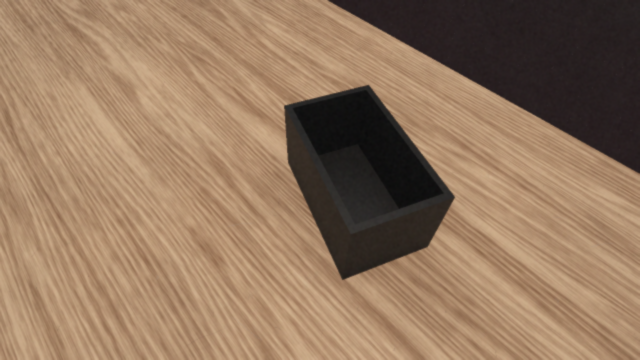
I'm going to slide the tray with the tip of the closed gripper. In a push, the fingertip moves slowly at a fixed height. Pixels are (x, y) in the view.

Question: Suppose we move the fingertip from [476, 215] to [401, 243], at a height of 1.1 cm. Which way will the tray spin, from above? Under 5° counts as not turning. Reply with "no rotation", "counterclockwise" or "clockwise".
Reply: clockwise
